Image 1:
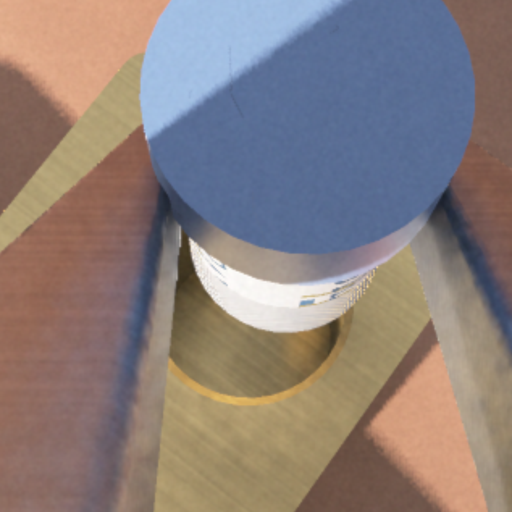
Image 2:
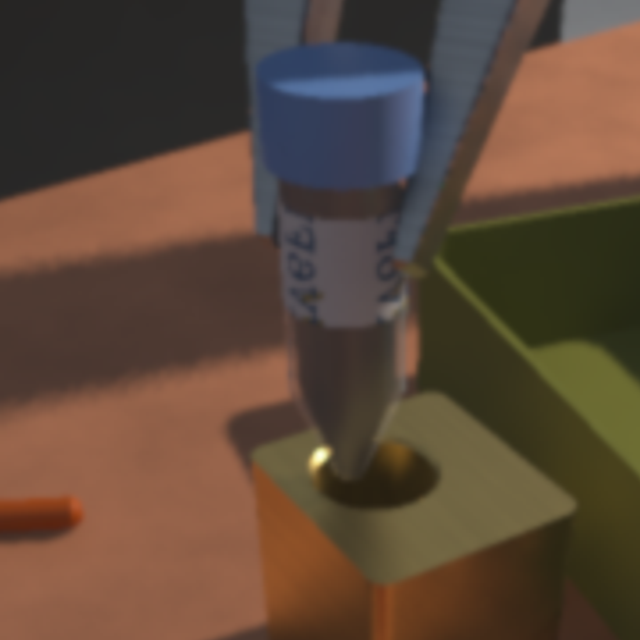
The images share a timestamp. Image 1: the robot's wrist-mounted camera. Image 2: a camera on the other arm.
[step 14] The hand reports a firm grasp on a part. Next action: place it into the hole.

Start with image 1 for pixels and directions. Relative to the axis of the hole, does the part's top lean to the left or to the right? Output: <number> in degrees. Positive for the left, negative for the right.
0.0

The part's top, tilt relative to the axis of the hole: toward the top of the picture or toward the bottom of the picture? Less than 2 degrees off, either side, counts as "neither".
neither

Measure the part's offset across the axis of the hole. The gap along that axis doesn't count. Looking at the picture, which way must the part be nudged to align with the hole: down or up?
Down

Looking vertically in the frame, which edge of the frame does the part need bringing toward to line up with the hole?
The bottom edge
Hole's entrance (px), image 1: [248, 297]
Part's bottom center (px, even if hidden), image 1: [280, 268]
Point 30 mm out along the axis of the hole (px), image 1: [250, 255]
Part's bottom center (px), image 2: [349, 472]
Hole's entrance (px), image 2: [375, 471]
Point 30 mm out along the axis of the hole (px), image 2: [374, 346]
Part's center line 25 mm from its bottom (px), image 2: [347, 369]
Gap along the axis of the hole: 1.0 mm
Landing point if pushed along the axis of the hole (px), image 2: [349, 476]
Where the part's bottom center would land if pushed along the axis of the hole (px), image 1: [280, 270]
